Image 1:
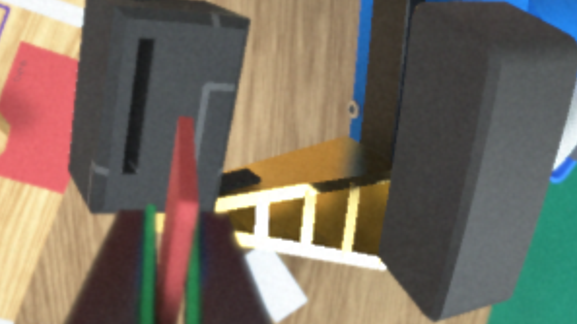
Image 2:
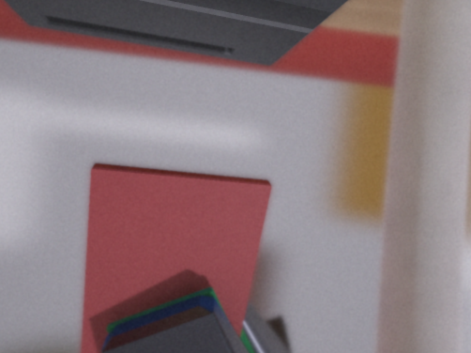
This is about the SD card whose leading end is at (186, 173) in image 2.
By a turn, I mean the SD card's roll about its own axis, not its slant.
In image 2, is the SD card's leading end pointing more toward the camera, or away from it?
toward
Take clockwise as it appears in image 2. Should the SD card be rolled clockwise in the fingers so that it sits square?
yes
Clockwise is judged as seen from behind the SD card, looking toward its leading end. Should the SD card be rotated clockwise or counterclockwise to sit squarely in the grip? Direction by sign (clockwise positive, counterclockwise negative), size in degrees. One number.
-6
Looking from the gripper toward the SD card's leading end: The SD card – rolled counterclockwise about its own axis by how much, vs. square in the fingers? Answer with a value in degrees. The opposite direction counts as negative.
-6
